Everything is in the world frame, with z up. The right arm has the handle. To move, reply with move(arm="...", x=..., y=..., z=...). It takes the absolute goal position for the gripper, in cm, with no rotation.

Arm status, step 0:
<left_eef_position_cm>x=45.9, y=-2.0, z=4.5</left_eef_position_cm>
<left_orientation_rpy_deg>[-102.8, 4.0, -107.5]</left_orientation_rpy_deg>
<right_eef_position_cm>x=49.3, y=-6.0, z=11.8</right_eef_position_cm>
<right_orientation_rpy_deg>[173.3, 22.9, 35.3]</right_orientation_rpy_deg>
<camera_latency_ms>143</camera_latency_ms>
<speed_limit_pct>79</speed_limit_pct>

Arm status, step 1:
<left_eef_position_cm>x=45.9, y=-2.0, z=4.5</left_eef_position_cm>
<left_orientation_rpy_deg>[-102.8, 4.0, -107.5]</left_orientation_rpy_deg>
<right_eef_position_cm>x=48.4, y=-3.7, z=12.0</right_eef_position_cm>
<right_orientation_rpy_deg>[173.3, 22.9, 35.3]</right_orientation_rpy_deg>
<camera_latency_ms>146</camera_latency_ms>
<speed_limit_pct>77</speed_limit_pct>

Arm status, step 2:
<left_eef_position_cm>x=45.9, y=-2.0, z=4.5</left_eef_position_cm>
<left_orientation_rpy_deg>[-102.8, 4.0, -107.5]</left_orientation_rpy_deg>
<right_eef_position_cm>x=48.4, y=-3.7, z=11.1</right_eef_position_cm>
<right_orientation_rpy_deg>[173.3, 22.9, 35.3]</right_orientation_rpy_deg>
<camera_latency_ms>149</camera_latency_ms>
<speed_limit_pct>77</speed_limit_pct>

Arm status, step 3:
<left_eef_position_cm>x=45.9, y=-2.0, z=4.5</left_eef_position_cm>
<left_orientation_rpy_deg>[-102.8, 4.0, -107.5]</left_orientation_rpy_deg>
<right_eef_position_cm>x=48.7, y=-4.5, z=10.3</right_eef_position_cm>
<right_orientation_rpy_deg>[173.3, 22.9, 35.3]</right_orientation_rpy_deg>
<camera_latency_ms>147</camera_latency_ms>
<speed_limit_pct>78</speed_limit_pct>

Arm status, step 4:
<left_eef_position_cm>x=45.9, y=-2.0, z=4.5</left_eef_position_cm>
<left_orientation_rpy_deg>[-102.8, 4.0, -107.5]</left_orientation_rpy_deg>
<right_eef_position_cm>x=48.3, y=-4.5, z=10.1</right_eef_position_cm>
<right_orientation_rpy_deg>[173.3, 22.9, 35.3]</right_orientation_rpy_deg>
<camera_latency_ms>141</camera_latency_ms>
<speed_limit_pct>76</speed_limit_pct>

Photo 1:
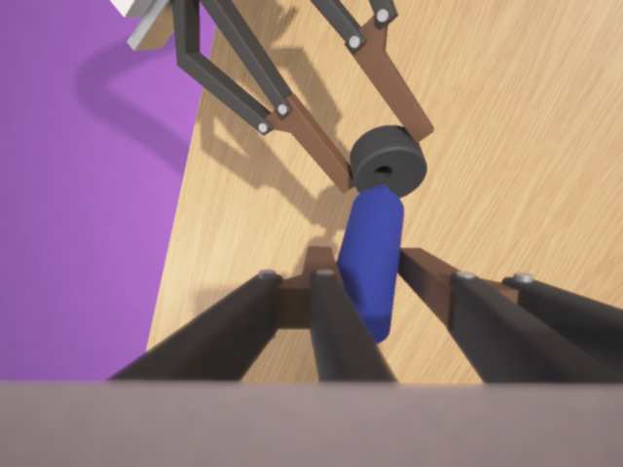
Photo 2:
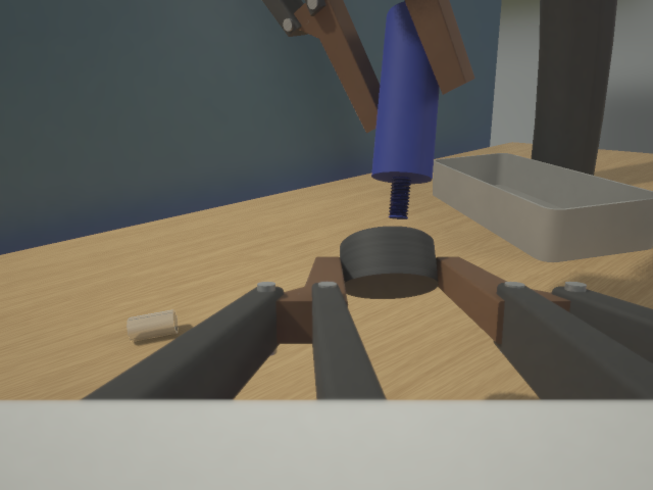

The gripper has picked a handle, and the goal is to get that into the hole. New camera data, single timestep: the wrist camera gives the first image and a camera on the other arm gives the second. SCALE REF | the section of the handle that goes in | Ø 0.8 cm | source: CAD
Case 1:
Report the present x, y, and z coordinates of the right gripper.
x=48.3, y=-4.5, z=10.1
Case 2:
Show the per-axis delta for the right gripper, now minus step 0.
x=-1.0, y=1.5, z=-1.7
